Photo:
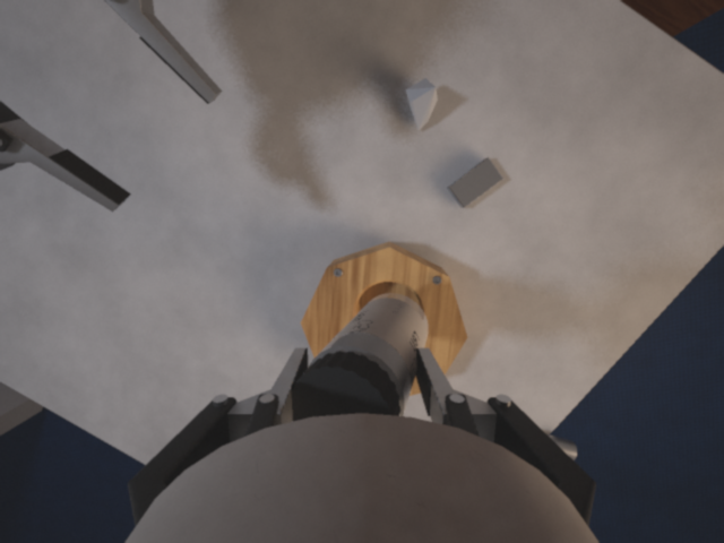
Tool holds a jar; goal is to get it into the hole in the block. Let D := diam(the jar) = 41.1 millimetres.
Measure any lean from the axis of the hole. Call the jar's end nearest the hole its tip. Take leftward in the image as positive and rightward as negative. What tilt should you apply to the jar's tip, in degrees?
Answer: 13.4°
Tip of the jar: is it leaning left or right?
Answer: Right.
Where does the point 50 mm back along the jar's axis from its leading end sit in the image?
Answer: (371, 363)
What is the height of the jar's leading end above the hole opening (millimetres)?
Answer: 39.6 mm
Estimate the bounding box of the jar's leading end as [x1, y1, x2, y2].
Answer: [365, 295, 425, 353]
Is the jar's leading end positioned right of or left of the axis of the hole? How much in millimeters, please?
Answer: Right, 3.8 mm
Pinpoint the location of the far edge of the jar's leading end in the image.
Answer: (395, 353)
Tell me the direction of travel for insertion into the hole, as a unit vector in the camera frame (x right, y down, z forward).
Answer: [0.08, -0.21, 0.97]
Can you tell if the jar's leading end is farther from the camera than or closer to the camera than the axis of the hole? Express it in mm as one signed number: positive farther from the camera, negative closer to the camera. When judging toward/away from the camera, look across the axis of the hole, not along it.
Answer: -7.0
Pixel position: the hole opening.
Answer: (388, 314)
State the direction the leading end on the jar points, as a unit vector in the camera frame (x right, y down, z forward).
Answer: [0.31, -0.21, 0.93]
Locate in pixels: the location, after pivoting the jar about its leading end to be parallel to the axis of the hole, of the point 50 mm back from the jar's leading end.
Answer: (396, 365)
